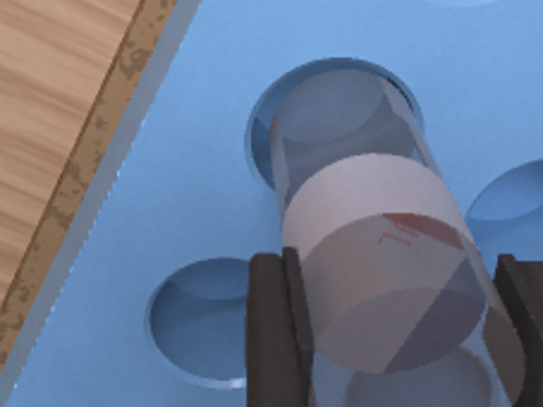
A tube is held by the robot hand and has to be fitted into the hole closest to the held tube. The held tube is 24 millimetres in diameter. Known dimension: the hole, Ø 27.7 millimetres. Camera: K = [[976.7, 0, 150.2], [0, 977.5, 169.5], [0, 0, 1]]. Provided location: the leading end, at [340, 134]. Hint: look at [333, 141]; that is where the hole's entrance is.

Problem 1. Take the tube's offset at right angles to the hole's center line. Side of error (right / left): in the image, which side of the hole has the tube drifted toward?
Right
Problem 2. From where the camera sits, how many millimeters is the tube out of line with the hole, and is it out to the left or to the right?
1 mm, to the right
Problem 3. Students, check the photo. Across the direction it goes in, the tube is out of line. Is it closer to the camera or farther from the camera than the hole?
Closer
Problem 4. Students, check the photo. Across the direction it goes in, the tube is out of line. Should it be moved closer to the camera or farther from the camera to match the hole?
Farther
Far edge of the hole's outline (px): [354, 209]
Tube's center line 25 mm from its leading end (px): [363, 209]
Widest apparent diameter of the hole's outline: 168 px
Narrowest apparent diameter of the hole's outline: 146 px
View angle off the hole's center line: 27°
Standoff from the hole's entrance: 0 mm
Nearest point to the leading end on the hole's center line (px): [333, 141]
